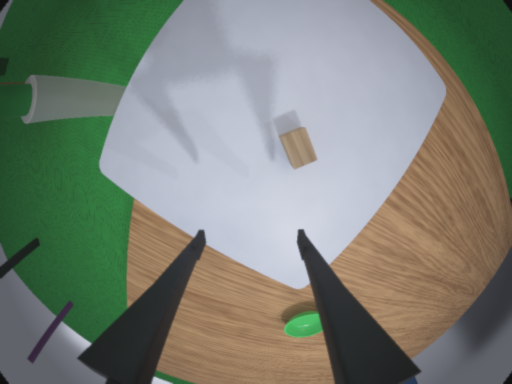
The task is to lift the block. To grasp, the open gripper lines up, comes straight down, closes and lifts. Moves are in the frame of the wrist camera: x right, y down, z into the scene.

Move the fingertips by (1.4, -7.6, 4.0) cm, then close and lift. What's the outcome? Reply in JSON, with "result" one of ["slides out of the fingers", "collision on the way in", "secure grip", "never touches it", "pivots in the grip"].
{"result": "collision on the way in"}

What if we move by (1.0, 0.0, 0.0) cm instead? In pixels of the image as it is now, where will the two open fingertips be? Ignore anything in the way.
(217, 236) and (309, 235)

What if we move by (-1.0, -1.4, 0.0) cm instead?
(192, 218) and (283, 218)
